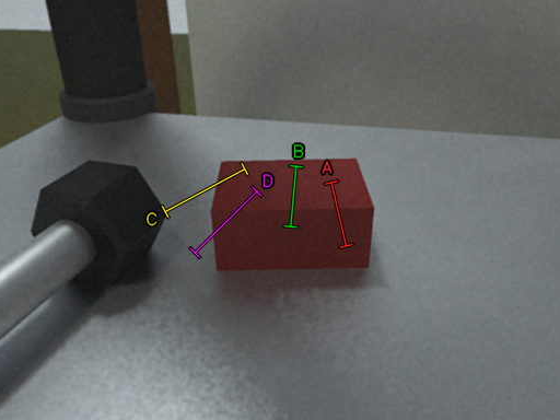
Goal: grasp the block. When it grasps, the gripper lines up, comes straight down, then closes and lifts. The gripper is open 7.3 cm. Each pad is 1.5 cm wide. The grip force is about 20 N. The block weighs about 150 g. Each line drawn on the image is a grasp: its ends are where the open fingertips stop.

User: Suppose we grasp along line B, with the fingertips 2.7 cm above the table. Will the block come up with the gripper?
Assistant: Yes.
